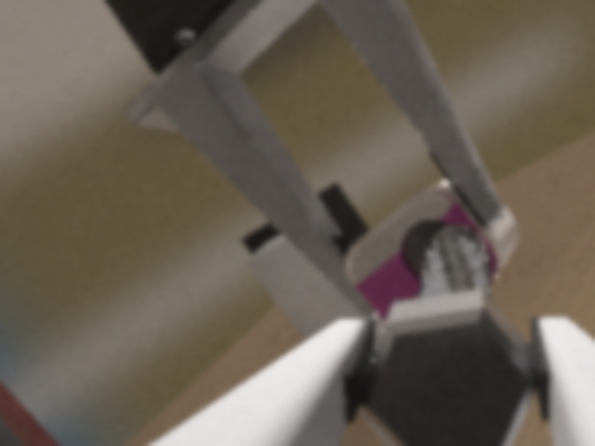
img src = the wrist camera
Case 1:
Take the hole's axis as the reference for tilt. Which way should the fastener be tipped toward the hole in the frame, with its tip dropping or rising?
dropping
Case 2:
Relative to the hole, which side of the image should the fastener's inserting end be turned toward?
Right
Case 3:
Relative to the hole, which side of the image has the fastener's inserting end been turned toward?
Left
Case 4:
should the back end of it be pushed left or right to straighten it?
left
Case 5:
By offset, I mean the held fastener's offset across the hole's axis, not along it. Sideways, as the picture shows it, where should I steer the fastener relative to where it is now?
Further left
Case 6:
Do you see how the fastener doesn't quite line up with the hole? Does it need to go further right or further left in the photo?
It needs to go further left.
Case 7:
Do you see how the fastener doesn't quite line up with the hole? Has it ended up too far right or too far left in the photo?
It's ended up too far right.
